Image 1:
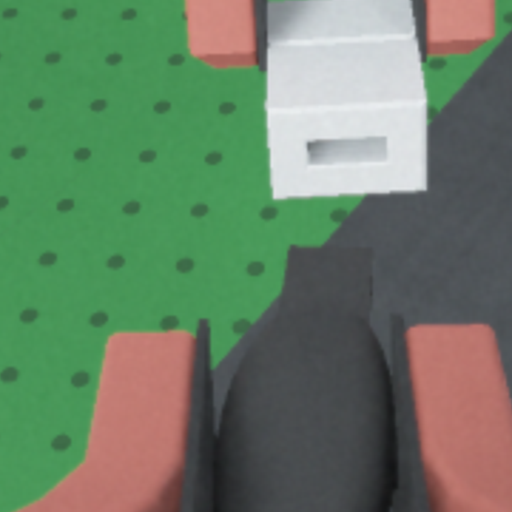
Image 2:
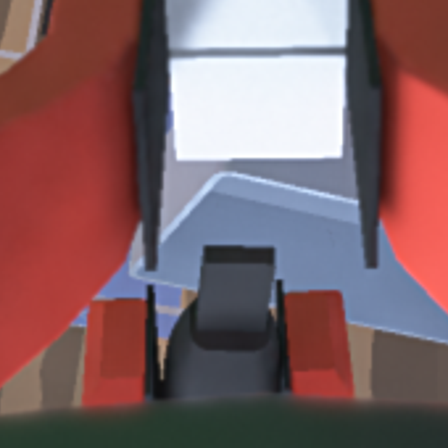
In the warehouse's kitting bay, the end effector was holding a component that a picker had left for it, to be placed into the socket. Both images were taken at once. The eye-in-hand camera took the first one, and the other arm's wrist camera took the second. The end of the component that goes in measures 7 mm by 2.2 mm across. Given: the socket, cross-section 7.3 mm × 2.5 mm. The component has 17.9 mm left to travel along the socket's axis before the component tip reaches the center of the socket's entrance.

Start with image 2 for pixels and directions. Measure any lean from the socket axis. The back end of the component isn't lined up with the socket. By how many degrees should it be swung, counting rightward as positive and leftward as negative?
+6°
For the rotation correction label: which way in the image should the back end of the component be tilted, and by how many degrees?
Right, 6°
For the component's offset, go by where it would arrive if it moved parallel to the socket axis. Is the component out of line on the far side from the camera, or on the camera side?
On the camera side, 0.7 mm.
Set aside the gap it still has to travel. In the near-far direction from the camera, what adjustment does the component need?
Move it farther from the camera.
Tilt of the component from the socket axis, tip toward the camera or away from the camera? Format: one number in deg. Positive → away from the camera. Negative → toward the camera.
-3
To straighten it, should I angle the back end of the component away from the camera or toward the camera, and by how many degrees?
Toward the camera, 3 degrees
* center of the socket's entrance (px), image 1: (348, 152)
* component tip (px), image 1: (331, 256)
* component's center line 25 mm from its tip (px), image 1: (305, 469)
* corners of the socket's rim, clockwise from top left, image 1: (307, 142), (388, 138), (389, 162), (308, 166)
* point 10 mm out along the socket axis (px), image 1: (352, 211)
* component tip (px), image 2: (239, 254)
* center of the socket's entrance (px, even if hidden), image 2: (258, 121)
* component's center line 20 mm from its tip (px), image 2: (223, 366)
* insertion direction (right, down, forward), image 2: [-0.03, -0.77, -0.64]
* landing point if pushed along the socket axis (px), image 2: (235, 127)
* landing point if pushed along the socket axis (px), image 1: (325, 147)
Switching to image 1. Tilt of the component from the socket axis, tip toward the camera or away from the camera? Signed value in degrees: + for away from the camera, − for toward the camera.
-3
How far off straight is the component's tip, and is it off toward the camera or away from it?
3°, toward the camera
